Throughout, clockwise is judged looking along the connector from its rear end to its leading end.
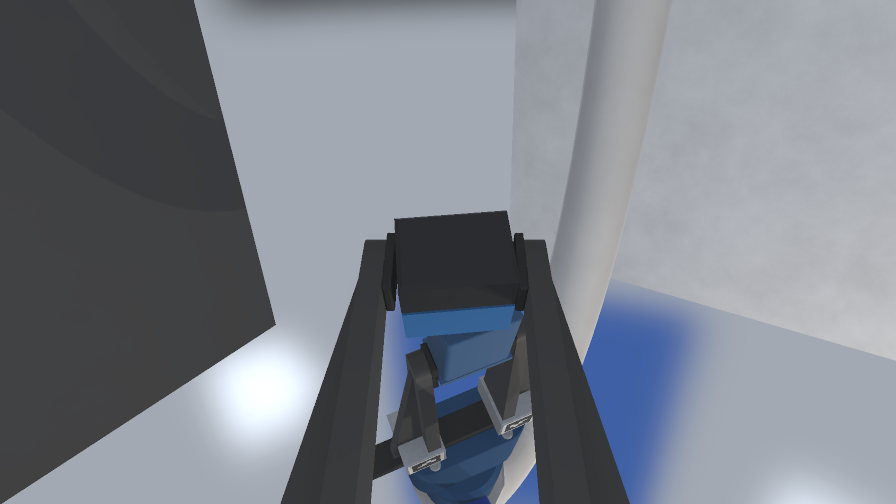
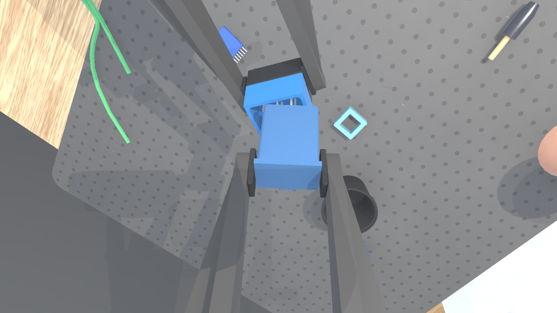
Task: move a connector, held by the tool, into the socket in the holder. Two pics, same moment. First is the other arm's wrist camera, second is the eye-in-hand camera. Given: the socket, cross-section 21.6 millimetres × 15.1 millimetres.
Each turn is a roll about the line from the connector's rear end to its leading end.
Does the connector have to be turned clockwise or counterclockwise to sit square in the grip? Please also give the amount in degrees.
0°
